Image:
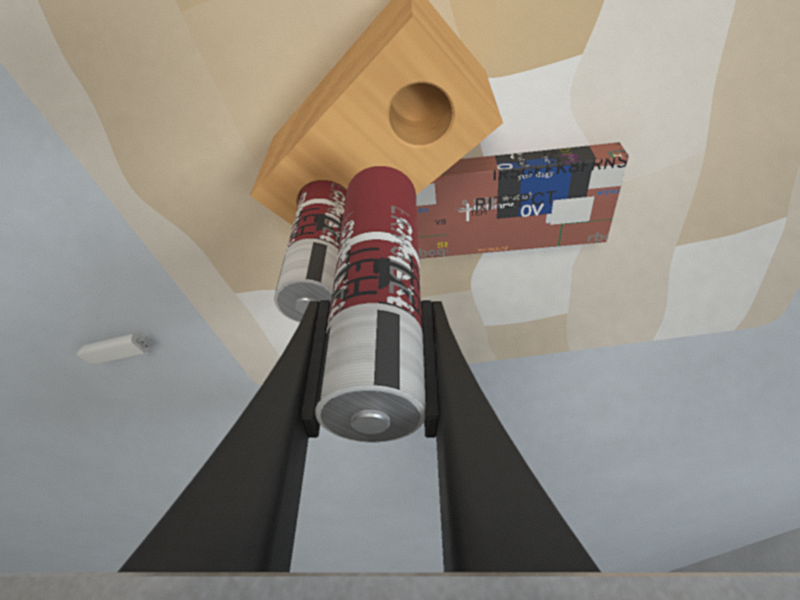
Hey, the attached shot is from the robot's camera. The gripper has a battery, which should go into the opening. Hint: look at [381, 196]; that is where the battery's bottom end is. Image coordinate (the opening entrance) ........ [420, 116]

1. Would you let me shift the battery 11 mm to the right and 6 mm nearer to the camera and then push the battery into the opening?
Yes. It's already straight, so go ahead.

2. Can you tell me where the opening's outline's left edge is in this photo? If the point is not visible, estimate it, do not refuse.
[388, 117]

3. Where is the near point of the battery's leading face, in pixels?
[380, 164]

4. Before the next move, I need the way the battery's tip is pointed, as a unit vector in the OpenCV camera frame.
[0.00, -0.72, 0.69]

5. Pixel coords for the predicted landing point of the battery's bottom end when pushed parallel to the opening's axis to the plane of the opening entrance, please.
[384, 137]
